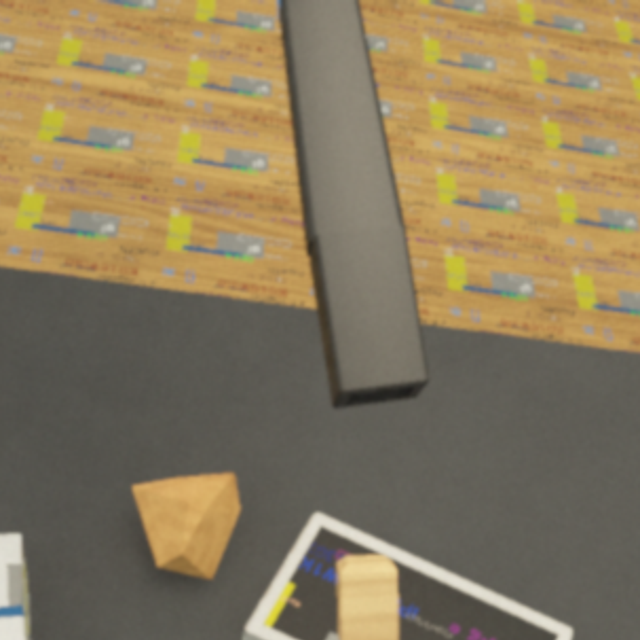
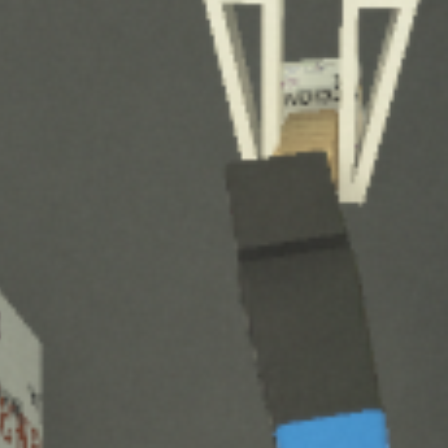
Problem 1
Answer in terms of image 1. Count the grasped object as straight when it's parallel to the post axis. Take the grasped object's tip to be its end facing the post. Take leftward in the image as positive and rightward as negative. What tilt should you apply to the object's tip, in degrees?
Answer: 8°
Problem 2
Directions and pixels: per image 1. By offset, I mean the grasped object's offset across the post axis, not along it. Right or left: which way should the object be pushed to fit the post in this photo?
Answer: It should be pushed to the left.
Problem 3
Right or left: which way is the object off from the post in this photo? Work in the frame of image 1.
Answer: It's off to the right.
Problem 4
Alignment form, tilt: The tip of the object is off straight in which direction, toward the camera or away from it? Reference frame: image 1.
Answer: The tip is off straight by 19° toward the camera.
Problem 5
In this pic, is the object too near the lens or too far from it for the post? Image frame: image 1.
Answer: Too near
